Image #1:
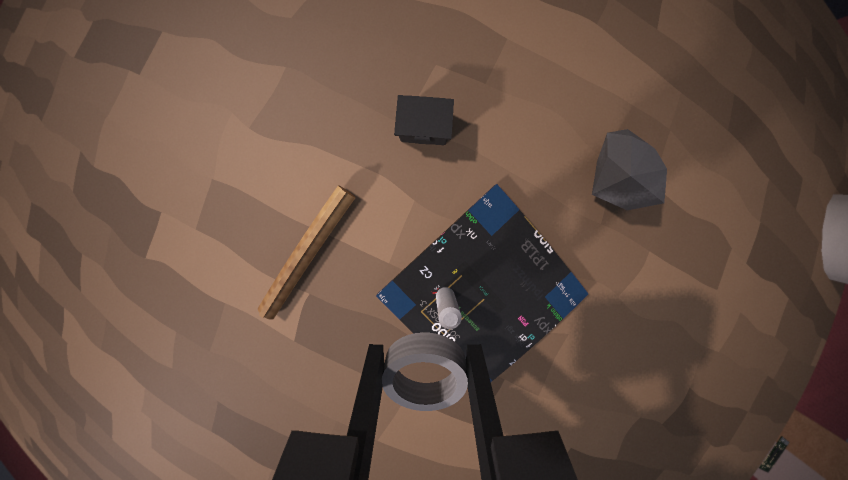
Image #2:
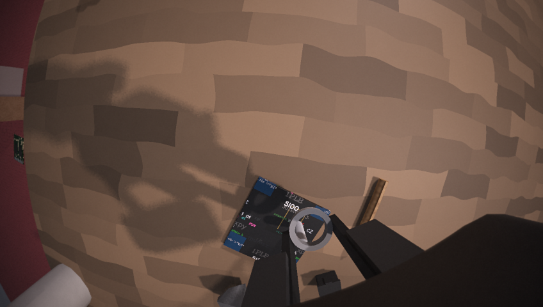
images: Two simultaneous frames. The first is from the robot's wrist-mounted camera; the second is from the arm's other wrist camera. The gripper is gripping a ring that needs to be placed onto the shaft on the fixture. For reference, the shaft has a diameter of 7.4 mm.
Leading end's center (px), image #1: (425, 362)
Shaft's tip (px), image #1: (450, 319)
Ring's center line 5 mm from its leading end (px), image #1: (425, 373)
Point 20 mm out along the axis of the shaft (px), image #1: (455, 343)
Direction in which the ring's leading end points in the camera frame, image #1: [0.04, -0.40, 0.92]
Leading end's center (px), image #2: (309, 227)
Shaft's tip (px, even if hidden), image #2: (302, 244)
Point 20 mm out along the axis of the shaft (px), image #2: (307, 262)
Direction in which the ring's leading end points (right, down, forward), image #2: [0.06, 0.15, 0.99]
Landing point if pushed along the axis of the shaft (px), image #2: (308, 224)
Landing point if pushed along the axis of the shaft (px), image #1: (425, 357)

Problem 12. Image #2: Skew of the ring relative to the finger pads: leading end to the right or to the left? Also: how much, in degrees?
Left, 2 deg

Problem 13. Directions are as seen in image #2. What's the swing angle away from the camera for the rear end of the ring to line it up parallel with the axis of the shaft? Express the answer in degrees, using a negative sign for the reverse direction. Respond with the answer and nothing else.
18

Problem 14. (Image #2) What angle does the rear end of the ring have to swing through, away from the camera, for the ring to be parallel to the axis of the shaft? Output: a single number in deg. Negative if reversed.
18

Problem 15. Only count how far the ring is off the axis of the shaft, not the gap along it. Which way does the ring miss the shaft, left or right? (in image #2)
right

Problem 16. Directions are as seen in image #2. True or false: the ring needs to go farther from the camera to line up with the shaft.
True

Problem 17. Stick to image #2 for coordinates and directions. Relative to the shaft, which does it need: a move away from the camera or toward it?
away
